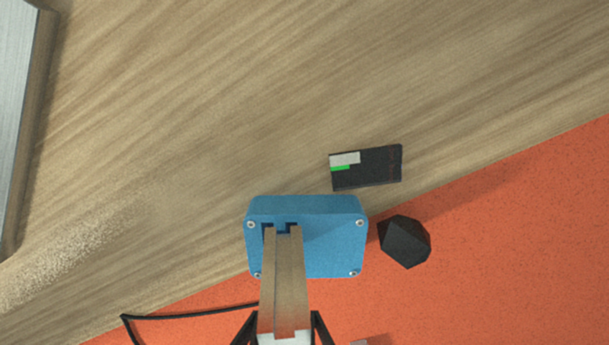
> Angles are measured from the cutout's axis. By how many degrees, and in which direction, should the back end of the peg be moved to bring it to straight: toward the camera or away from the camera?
7°, toward the camera
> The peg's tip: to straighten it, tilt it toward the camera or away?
Away, by 7°.
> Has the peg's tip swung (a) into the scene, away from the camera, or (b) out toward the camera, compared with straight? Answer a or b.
b
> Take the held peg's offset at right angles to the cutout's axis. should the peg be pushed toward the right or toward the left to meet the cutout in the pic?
toward the left
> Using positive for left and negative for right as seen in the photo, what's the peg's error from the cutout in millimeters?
-2.5 mm
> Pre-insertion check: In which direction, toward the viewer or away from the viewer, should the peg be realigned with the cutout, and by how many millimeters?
Away from the viewer, 2.4 mm
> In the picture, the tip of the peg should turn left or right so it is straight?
right
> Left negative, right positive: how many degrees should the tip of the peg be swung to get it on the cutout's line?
5°
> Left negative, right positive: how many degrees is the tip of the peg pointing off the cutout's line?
-5°
